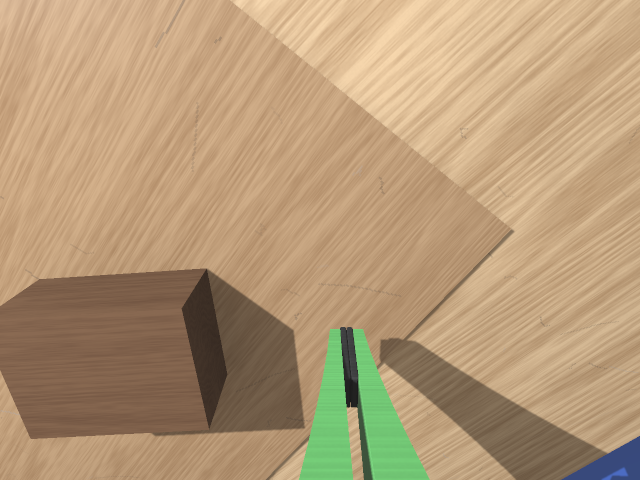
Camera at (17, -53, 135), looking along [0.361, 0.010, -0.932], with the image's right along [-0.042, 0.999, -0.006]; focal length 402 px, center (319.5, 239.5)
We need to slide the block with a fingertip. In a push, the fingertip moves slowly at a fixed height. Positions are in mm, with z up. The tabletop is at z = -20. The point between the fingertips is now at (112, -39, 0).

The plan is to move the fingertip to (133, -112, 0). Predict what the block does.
It slides, and turns clockwise by about 10° (seen from above).
